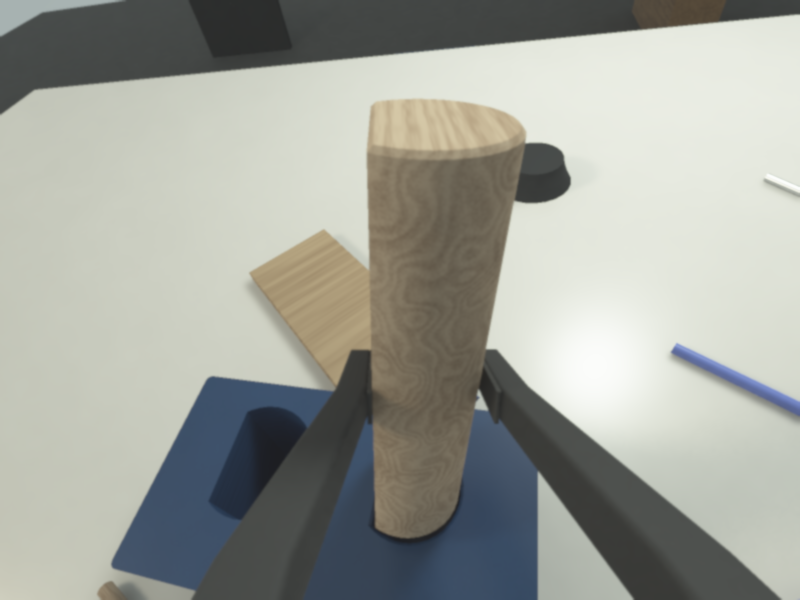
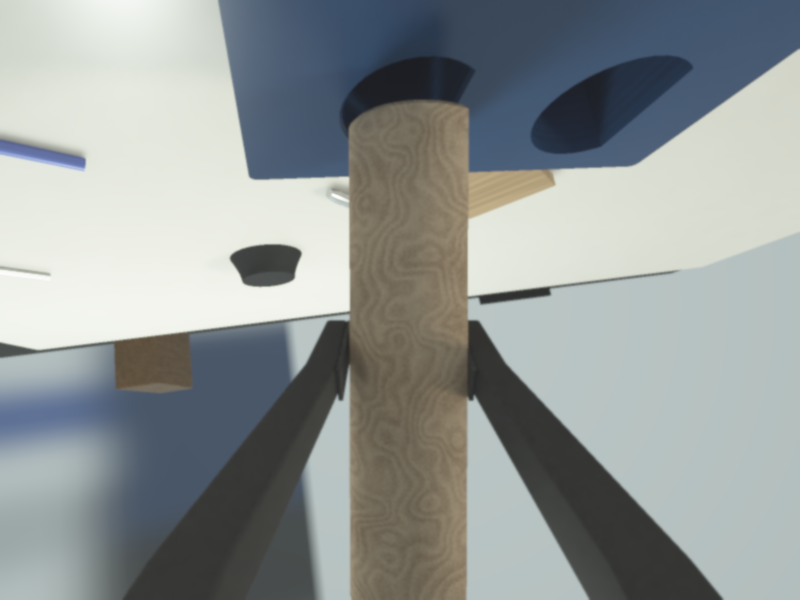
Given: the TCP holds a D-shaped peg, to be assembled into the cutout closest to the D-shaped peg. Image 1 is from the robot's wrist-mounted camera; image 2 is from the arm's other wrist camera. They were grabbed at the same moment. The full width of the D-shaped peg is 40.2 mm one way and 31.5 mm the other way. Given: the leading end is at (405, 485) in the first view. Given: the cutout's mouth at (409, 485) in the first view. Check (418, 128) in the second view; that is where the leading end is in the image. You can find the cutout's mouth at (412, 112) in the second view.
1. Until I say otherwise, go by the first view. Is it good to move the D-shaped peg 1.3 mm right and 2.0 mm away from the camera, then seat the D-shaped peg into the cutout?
Not yet. Swing the D-shaped peg's back end 13 degrees left and 10 degrees towards the camera, pivoting on its leading end. Turn it 14 degrees clockwise, as seen from its back end. Then make that move, and slide it straight in.
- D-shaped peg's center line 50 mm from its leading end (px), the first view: (410, 399)
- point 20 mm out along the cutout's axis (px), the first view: (402, 468)
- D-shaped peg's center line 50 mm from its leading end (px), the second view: (418, 302)
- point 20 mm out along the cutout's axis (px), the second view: (423, 173)
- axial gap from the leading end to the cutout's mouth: 7.1 mm
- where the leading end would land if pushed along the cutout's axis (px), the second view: (414, 107)
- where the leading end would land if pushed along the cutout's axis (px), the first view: (408, 491)
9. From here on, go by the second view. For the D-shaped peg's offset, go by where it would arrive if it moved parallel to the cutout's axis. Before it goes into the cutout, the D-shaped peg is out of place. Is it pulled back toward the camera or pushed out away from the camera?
Pulled back
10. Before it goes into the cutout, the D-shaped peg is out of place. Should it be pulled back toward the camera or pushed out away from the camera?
Pushed out
